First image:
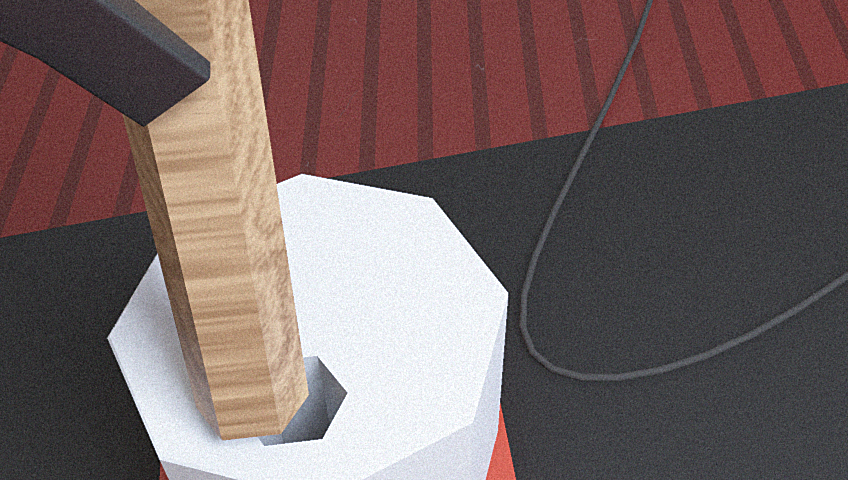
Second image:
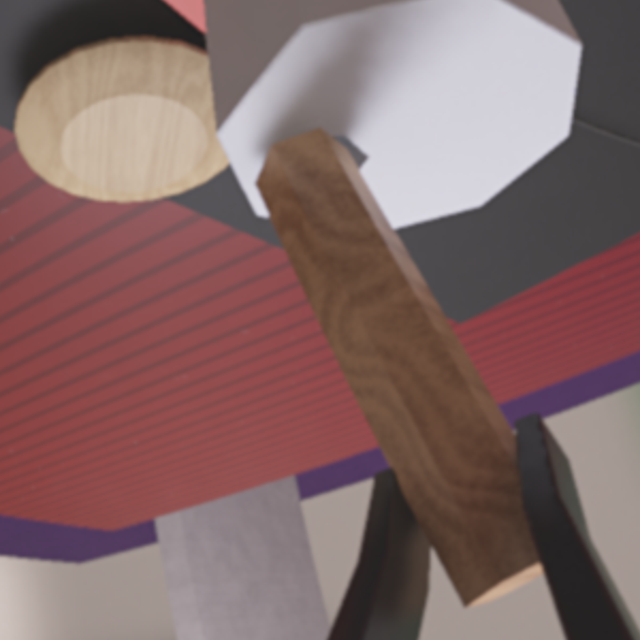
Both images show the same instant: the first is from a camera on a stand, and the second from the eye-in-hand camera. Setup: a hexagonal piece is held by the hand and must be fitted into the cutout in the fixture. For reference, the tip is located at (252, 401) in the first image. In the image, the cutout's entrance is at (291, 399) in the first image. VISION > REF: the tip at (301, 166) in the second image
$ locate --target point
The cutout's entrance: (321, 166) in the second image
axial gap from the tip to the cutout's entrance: 4 mm
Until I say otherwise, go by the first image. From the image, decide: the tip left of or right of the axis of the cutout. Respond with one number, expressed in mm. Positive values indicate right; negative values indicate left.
-9
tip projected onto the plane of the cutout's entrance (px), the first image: (255, 409)
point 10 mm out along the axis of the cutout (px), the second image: (328, 196)
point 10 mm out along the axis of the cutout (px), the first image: (286, 376)
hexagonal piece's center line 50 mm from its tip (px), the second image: (381, 318)
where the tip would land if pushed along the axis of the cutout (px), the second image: (298, 155)
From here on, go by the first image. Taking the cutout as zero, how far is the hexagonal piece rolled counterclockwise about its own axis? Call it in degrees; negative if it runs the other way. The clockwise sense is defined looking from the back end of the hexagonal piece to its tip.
0
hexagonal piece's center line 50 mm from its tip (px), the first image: (217, 224)
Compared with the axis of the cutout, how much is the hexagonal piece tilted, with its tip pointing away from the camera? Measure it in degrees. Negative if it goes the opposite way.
-13
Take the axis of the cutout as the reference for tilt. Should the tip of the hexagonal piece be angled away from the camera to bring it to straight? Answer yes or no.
yes
